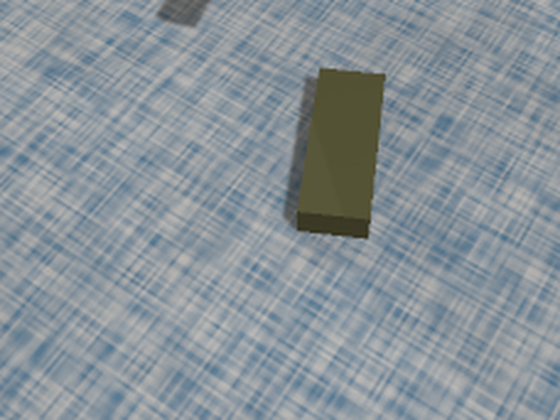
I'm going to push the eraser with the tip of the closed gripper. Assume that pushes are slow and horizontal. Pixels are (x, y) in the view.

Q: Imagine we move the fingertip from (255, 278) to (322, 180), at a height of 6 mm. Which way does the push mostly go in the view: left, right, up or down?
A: up

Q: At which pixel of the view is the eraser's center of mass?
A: (343, 150)

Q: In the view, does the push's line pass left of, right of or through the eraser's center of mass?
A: Through it

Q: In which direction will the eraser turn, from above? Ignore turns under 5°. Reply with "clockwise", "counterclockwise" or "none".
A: none
